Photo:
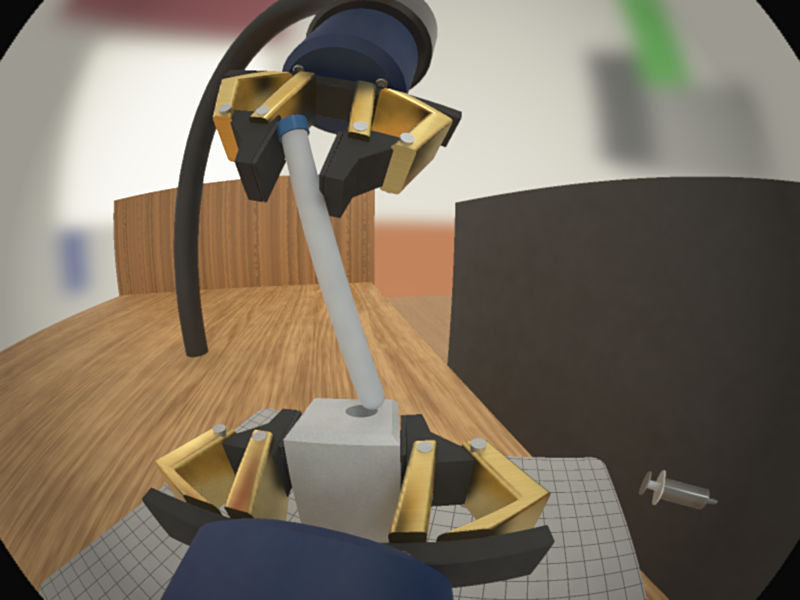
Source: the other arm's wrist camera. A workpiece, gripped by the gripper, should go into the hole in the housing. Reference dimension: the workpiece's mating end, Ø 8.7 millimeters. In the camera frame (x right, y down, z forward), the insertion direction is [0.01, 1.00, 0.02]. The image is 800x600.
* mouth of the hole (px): (361, 410)
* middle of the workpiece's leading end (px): (375, 407)
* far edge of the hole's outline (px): (361, 404)
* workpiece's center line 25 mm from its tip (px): (352, 340)
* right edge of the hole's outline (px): (377, 410)
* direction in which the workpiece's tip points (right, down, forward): [0.28, 0.95, 0.15]
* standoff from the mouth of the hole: 1 mm
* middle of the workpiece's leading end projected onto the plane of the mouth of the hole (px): (375, 410)
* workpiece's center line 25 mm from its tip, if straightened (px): (373, 335)
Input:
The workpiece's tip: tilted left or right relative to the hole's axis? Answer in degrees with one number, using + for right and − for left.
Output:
16
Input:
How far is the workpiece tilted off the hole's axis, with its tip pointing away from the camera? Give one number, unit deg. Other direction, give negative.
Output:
6
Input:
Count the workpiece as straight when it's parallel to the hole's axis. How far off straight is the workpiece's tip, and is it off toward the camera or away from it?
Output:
6°, away from the camera
